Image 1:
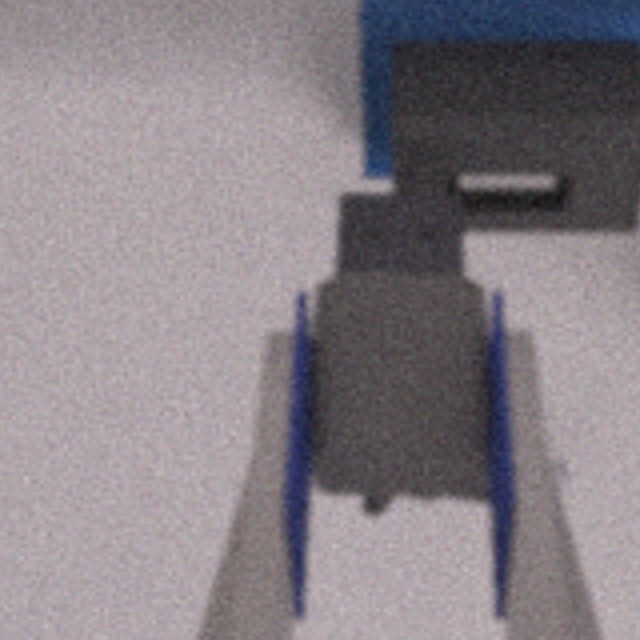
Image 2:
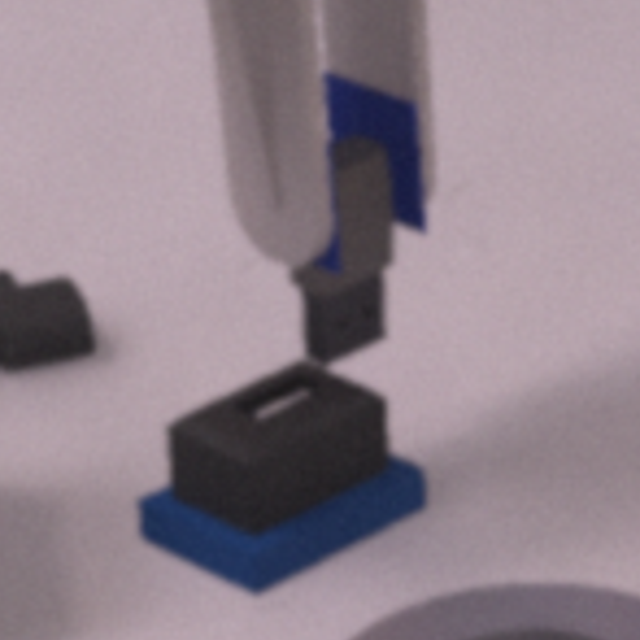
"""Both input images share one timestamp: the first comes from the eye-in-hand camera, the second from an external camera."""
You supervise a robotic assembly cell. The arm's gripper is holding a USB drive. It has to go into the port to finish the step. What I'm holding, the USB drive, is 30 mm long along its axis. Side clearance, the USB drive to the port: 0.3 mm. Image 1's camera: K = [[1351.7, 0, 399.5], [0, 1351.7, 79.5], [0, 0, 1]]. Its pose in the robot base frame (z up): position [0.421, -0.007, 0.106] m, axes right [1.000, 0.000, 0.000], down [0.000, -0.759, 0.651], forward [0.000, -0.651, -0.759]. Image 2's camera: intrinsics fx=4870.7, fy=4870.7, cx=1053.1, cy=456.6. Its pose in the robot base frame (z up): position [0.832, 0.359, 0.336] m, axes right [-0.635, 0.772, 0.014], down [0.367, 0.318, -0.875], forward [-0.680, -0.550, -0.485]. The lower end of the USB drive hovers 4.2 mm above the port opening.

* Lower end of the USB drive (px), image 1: (400,207)
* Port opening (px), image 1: (507,194)
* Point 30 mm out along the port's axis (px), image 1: (528,447)
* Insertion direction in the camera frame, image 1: [0.00, -0.65, 0.76]
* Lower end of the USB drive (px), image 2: (345,348)
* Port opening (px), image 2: (279,396)
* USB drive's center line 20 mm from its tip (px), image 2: (340,222)
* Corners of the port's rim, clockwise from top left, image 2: (234,407), (300,375), (324,386), (258,418)
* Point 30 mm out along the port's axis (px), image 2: (265,204)
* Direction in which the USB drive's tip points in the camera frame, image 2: [-0.03, 0.87, 0.50]
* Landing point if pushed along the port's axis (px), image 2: (347,374)
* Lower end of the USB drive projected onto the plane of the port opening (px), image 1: (400,177)
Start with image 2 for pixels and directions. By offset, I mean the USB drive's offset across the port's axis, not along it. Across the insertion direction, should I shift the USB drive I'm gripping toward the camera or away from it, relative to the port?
I should shift it toward the camera.
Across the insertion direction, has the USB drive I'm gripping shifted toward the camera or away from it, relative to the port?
It has shifted away from the camera.
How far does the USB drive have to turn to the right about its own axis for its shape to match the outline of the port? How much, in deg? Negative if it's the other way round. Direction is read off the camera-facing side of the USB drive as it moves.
0
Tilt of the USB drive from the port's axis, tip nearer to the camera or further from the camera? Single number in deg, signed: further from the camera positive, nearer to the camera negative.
1
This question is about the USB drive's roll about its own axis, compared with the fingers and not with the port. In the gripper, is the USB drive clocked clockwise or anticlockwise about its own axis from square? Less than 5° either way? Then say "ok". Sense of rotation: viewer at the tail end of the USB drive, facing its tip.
ok
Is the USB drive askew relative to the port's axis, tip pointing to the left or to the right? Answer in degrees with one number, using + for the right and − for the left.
-1
